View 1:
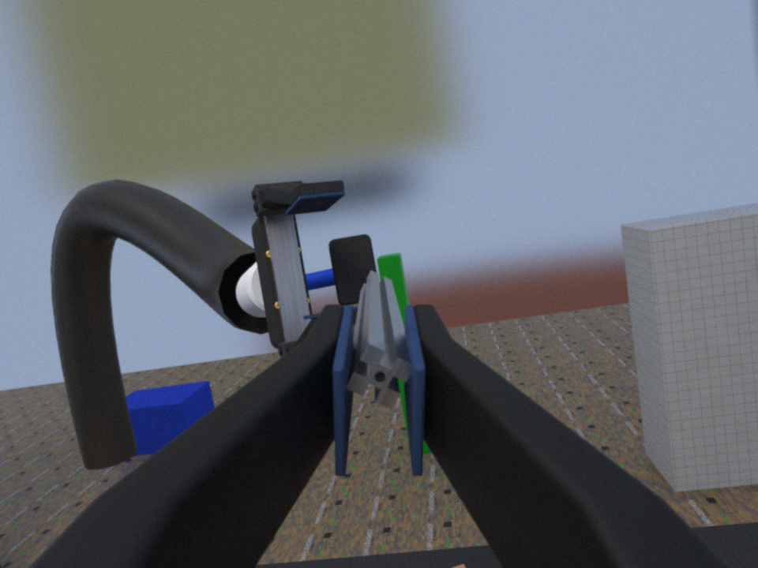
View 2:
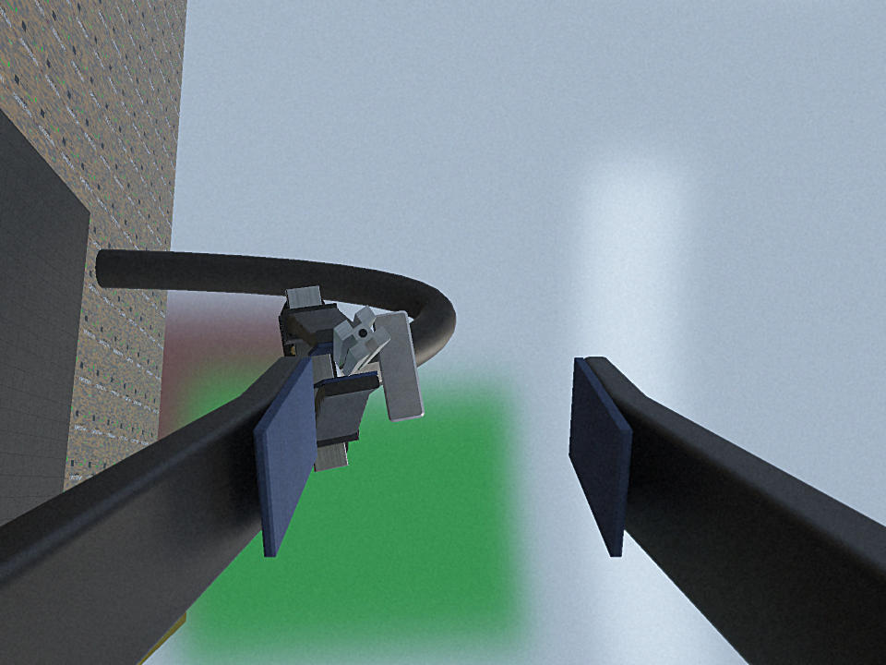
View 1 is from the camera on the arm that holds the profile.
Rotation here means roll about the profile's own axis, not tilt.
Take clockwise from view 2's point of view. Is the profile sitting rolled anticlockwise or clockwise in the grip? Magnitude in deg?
anticlockwise, 26°

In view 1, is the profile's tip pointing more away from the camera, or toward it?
away

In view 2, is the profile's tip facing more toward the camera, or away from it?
toward
